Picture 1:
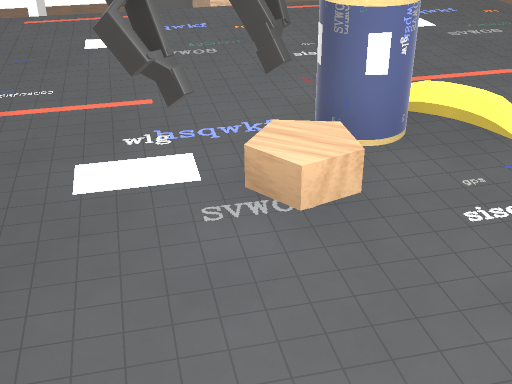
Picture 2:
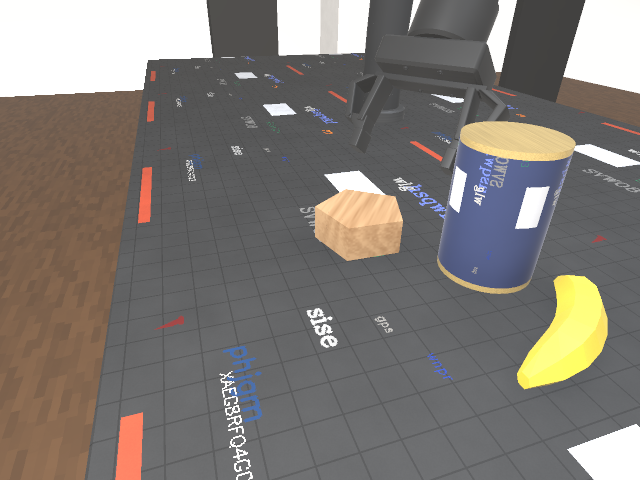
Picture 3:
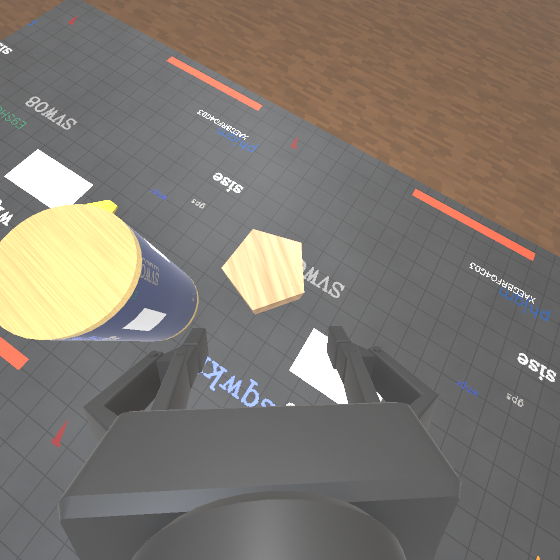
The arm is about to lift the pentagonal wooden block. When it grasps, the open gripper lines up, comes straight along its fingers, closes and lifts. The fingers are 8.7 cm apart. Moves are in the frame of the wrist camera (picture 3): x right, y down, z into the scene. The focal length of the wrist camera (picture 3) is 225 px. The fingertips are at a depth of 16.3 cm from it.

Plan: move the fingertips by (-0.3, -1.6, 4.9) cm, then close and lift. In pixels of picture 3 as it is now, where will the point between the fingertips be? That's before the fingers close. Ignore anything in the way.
(268, 309)

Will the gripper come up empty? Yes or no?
Yes

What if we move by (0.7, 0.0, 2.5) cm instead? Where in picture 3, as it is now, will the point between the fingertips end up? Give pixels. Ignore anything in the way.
(278, 332)

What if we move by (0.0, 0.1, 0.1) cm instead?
(268, 341)

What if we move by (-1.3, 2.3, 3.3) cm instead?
(255, 356)

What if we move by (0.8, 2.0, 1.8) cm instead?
(279, 359)
